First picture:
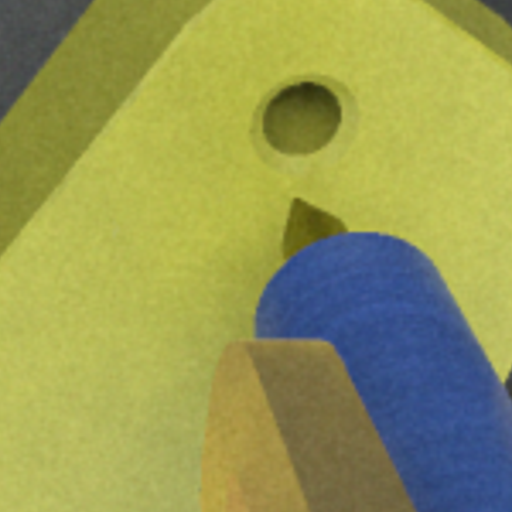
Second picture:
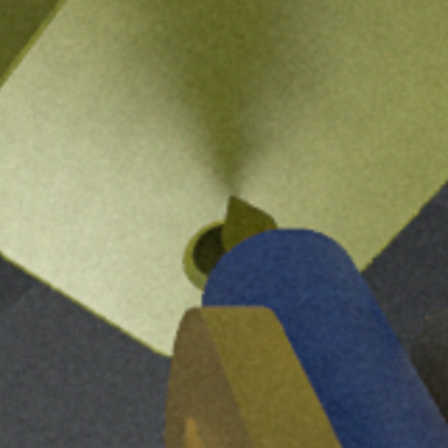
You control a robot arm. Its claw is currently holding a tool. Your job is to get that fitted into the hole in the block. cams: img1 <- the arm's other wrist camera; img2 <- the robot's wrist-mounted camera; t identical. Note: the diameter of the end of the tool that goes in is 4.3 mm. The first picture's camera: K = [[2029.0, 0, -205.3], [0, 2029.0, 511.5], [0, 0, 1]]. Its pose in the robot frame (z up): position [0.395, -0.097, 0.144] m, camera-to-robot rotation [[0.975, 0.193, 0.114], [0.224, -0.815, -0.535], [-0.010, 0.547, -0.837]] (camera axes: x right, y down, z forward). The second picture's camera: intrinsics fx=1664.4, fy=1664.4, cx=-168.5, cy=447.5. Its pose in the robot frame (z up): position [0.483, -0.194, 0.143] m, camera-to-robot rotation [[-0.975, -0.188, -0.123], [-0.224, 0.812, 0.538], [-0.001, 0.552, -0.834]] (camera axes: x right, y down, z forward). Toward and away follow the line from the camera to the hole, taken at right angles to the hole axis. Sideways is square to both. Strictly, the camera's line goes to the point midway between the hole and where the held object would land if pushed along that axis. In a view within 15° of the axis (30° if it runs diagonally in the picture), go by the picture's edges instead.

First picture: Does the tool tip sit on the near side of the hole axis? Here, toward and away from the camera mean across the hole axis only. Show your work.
The first picture: tip at (296, 201), hole at (304, 125)
The second picture: tip at (232, 199), hole at (225, 257)
Let g be the gap along the axis, d the offset away from the first picture's camera, and s the offset to the right in the first picture
s ≈ -2.6 mm
In the first picture it looks 4.2 mm out along the axis: 0.44 g + 0.9 d + 0.02 s = 4.2
In the second picture it looks -4.1 mm out along the axis: 0.5 g - 0.87 d + 0.05 s = -4.1
Solving: g = 0.2 mm, d = 4.7 mm
Answer: No
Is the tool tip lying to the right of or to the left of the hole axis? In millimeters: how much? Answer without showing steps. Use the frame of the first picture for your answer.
2.6 mm left
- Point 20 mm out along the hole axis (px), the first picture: (375, 262)
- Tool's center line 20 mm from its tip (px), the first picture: (362, 345)
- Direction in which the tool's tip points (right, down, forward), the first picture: [0.02, -0.54, 0.84]
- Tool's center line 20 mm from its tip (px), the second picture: (290, 320)
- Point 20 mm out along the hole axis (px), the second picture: (279, 382)
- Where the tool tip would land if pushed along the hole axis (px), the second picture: (232, 198)
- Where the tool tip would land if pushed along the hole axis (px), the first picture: (295, 200)
